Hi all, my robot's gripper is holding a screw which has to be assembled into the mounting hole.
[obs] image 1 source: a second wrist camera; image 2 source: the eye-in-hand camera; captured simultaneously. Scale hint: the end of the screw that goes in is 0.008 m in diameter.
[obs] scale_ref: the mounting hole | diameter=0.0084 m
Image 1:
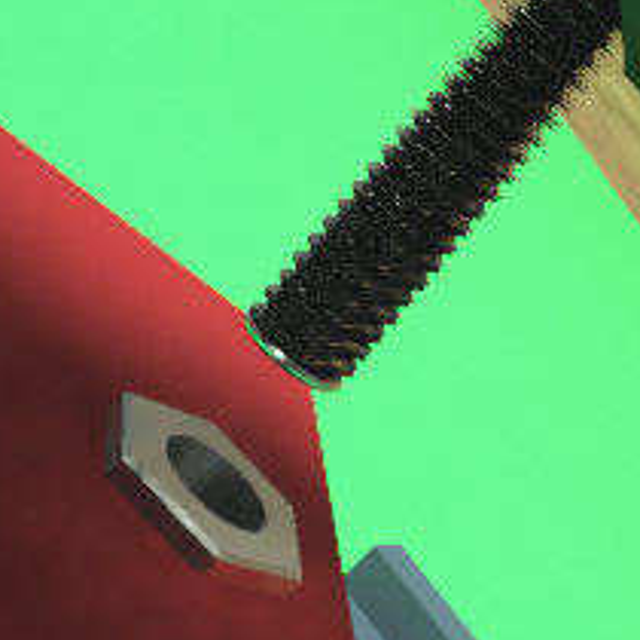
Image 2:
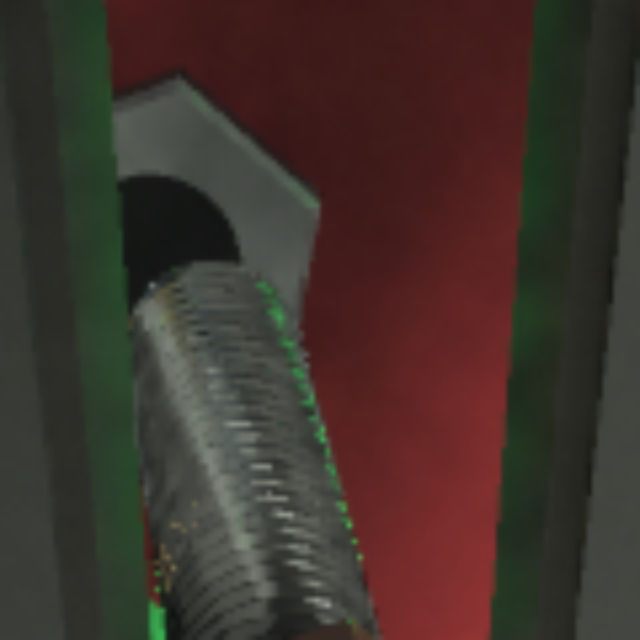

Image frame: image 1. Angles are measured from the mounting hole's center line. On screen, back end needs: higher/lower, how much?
Lower, 5.3°
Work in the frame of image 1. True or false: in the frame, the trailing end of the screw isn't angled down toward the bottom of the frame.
True
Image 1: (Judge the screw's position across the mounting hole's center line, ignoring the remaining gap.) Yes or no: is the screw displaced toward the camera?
No
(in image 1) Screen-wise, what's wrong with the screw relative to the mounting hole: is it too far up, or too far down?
It's too far up on the screen.
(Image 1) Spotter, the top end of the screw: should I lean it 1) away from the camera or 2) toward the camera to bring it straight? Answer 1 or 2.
2
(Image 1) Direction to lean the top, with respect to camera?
Toward the camera.
